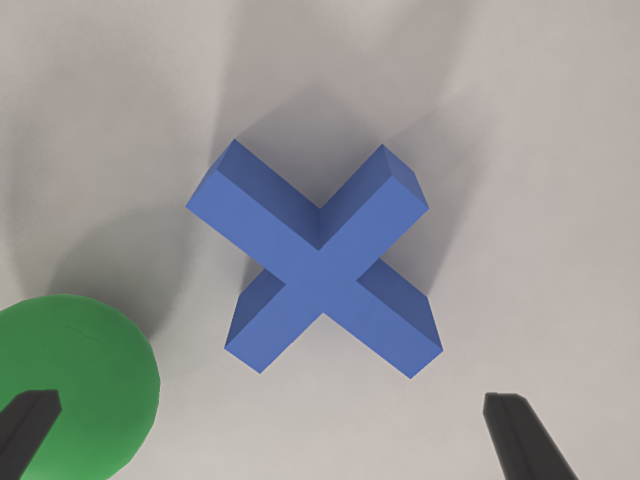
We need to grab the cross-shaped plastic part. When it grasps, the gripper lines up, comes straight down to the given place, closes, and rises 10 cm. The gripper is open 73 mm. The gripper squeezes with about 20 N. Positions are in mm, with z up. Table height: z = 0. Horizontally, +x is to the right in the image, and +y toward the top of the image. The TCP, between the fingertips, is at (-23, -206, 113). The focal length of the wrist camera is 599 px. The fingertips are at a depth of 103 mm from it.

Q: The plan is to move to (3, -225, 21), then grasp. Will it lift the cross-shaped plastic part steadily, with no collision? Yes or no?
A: Yes

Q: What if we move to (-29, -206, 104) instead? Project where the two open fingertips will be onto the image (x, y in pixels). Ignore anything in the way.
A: (45, 365) and (434, 367)

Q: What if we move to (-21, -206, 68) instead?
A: (145, 277) and (447, 279)

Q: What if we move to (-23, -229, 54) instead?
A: (161, 325) and (424, 327)
